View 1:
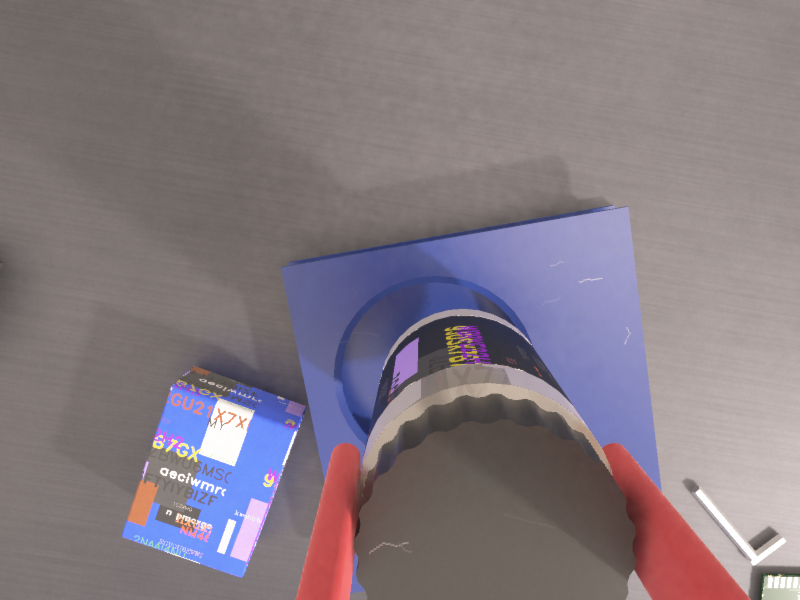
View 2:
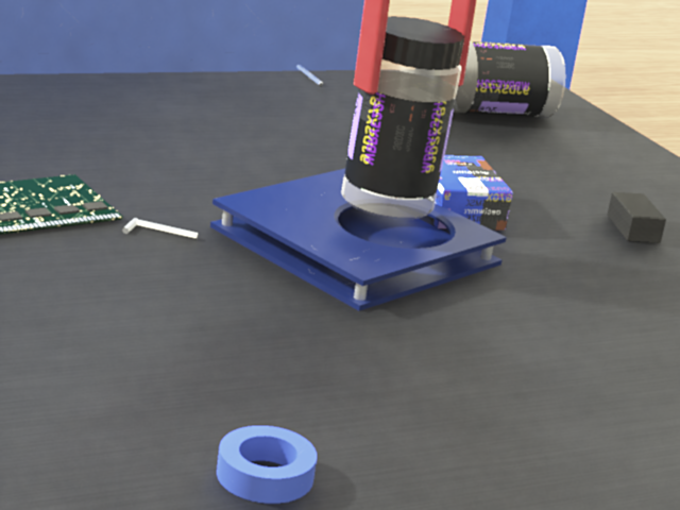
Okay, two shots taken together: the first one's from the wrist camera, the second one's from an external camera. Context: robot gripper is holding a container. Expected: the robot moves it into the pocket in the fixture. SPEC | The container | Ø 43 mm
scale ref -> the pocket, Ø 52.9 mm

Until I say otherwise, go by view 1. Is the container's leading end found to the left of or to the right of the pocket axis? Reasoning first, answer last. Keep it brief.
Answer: Leading end at (461, 387), pocket at (435, 376)
Gap along the axis ≈ 10.8 mm
Pushed straight in, it lands at (458, 376)
Its miss has a component of 22.4 px to the right
Scale that way ≈ 3.57 px/mm
Offset = 22.4 / 3.57 = 6.3 mm
=> Right
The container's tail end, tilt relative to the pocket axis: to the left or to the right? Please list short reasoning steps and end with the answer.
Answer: Leading end at (461, 387)
50 mm back along its center line: (476, 464)
If it were straight, that would be at (485, 464)
The difference has a component of 8.2 px to the left
At about 5.23 px/mm, that's 8.2 / 5.23 = 1.6 mm
Its tail end leans asin(1.6 / 50) = 2° that way, so its leading end points to the right
=> Left
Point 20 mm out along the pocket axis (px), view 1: (439, 398)
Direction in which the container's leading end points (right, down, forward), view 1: [0.03, -0.17, 0.99]
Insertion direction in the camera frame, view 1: [0.00, -0.17, 0.99]
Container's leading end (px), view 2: (387, 202)
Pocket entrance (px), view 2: (394, 222)
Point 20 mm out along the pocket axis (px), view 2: (401, 182)
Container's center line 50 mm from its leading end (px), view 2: (406, 99)
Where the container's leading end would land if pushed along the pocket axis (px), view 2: (383, 224)
